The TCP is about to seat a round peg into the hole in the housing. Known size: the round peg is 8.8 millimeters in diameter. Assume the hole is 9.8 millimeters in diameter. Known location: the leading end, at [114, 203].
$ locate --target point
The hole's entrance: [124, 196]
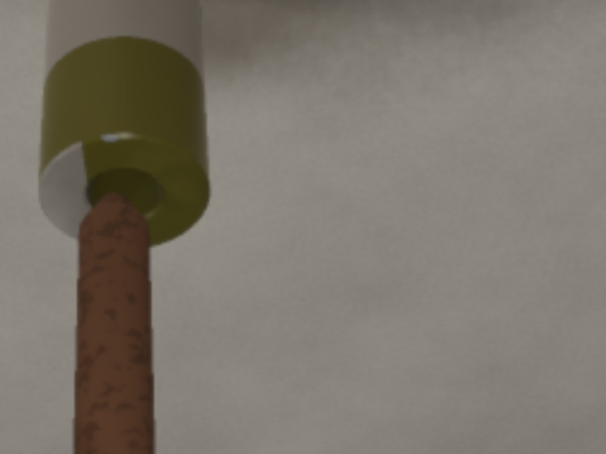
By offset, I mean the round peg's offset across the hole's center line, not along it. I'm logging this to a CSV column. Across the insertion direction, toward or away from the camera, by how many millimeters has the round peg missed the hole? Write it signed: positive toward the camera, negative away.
2
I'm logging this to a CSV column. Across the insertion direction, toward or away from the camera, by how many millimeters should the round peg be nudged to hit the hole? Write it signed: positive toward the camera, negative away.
-2
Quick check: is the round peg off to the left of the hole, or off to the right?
It's off to the left.
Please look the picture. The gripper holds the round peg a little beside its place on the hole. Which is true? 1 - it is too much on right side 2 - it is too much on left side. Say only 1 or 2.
2
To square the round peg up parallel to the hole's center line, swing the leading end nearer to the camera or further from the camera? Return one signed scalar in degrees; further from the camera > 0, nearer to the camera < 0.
-7
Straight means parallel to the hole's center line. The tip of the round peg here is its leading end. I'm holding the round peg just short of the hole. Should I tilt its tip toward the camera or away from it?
Toward the camera.
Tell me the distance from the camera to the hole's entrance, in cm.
21.2 cm
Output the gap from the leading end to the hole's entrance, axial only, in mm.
3
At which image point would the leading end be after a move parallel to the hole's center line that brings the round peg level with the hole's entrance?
[114, 183]
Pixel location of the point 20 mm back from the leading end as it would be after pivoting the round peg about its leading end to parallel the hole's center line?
[113, 330]
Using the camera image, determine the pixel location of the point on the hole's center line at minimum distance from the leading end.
[124, 216]
